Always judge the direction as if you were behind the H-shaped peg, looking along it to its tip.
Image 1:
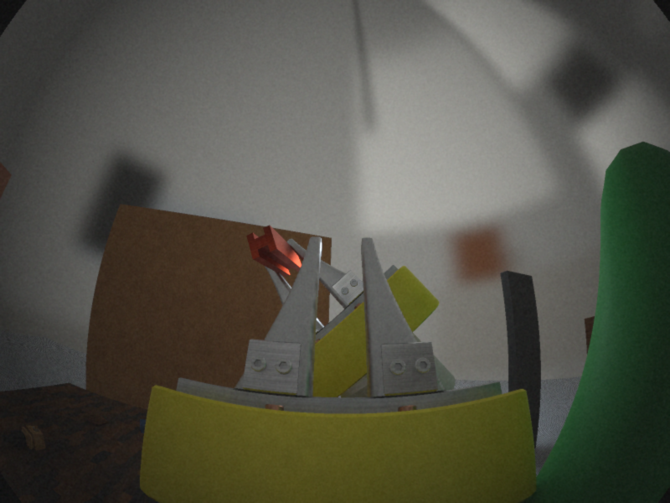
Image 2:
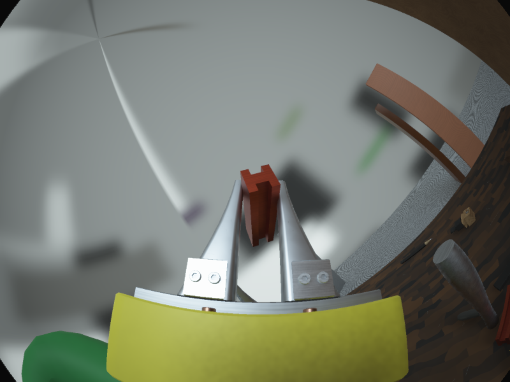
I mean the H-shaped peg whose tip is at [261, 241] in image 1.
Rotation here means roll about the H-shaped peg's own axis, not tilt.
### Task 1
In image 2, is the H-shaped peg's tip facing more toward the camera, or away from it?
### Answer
away

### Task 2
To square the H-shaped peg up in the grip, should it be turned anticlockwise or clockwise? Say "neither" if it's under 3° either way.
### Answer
clockwise
